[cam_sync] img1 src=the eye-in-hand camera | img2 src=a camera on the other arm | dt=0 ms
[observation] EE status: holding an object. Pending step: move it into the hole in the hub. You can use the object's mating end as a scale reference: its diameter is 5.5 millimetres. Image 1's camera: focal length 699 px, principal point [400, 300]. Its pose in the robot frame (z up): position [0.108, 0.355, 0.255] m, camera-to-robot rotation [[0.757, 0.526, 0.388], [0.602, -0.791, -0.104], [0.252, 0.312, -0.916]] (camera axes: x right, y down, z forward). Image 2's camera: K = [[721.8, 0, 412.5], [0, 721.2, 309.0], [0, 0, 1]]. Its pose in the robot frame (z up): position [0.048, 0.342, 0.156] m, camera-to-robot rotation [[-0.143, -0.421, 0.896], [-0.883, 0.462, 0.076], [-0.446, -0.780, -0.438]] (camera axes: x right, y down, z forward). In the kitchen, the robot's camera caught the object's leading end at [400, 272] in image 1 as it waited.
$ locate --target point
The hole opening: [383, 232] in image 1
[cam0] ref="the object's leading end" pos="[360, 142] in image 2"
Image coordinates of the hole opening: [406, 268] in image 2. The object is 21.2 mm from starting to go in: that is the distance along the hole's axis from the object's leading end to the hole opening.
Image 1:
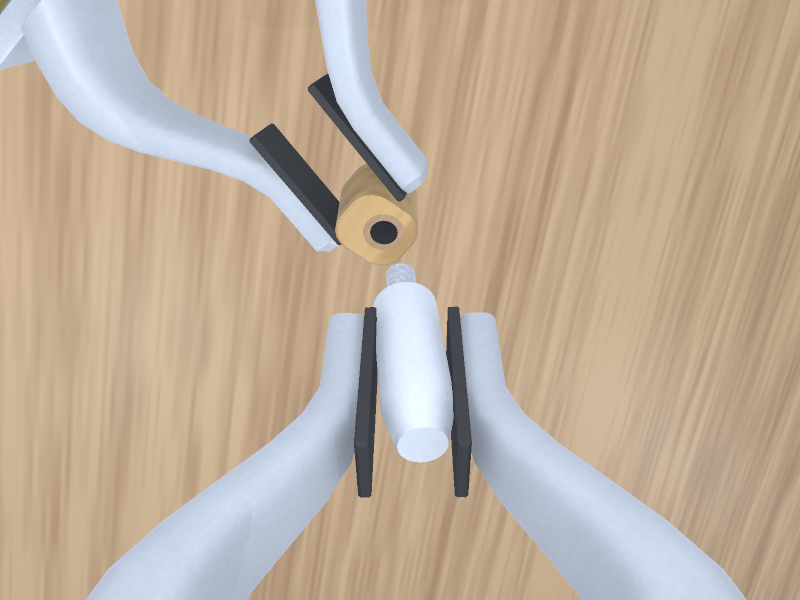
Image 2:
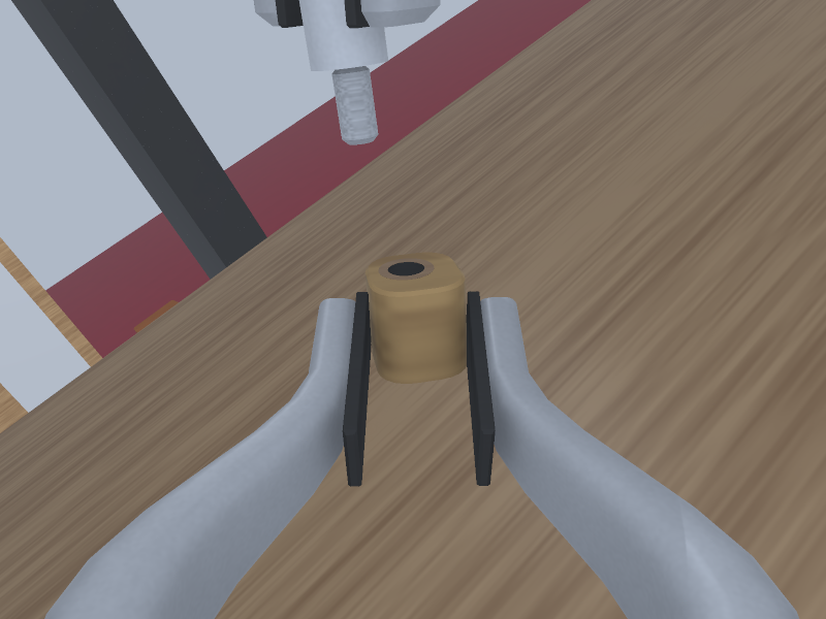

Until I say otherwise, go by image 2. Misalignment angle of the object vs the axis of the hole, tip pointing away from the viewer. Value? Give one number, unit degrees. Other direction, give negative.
-3
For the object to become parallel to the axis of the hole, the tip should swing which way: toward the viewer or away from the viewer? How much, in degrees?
3° away
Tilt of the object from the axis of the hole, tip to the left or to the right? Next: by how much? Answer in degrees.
4° right
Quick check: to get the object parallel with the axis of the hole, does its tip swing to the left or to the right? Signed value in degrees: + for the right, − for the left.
-4
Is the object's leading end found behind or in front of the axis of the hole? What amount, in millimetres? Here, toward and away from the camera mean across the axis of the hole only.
0.4 mm in front
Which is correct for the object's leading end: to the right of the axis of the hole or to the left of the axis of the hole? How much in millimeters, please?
5.6 mm left
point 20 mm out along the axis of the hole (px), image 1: [381, 286]
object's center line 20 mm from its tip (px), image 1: [409, 340]
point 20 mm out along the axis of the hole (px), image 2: [398, 147]
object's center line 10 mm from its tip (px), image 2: [350, 72]
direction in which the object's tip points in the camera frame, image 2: [0.12, 0.92, 0.38]
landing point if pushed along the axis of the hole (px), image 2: [372, 272]
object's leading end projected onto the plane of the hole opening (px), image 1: [401, 216]
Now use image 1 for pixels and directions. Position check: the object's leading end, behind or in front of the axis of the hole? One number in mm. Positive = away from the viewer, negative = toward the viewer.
-4.3
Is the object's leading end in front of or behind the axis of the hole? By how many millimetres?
4.3 mm in front
